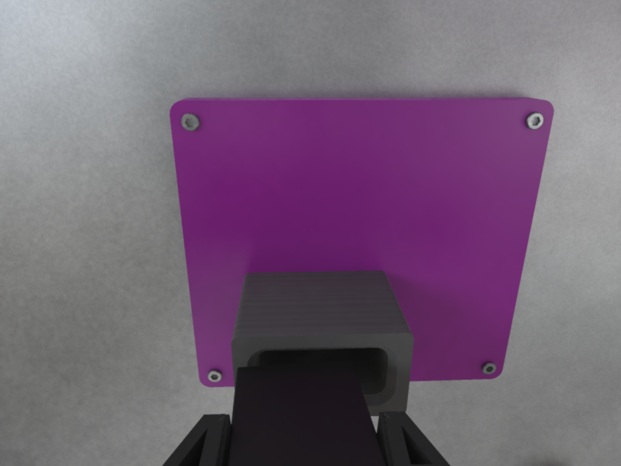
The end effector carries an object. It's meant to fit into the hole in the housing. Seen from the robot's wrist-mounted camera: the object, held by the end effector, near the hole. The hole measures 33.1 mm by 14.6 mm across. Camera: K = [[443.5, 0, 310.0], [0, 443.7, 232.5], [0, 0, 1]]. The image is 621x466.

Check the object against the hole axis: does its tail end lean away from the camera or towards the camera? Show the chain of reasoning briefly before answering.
If it were straight, the object would be seen about 40° from end-on
It's seen about 35° from end-on
Its tail end leans 40 - 35 = 5° towards the camera, so its leading end points away from the camera
=> towards

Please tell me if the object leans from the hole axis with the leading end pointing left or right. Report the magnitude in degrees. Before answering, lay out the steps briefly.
Leading end at (295, 378)
20 mm back along its center line: (302, 439)
If it were straight, that would be at (296, 446)
The difference has a component of 5.9 px right
At about 5.05 px/mm, that's 5.9 / 5.05 = 1.2 mm
Its tail end leans asin(1.2 / 20) = 3° that way, so its leading end points left
=> left, 3°

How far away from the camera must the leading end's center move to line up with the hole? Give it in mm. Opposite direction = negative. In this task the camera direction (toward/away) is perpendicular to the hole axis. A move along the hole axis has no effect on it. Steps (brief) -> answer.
Leading end at (295, 378), hole at (322, 378)
Gap along the axis ≈ 2.6 mm
Pushed straight in, it lands at (295, 371)
Its miss has a component of 8.4 px towards the camera
Scale that way ≈ 3.27 px/mm
Offset = 8.4 / 3.27 = 2.6 mm
=> 2.6
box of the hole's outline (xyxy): [254, 352, 390, 403]
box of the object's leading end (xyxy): [239, 361, 349, 396]
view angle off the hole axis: 40°
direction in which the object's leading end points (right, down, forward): [-0.10, -0.29, 0.95]
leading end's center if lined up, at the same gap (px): (323, 385)
